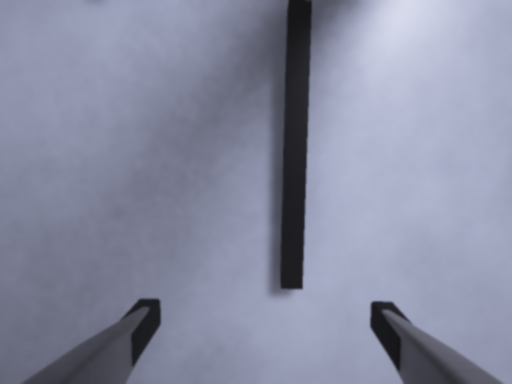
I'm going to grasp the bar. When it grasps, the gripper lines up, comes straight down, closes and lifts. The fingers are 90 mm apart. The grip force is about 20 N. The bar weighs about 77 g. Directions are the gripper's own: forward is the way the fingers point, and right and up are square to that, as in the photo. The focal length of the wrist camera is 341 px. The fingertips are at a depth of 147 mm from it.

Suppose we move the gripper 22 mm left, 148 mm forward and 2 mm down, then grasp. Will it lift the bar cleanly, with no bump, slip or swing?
No.

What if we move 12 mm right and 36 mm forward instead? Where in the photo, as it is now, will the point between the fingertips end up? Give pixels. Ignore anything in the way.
[286, 284]

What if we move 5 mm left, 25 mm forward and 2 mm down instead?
[255, 294]

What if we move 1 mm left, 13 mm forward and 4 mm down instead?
[261, 308]

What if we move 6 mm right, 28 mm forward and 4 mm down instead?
[276, 297]

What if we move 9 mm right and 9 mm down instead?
[286, 333]

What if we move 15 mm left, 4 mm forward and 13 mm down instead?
[230, 337]

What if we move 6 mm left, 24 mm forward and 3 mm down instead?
[252, 297]

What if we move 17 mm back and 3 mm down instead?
[264, 341]
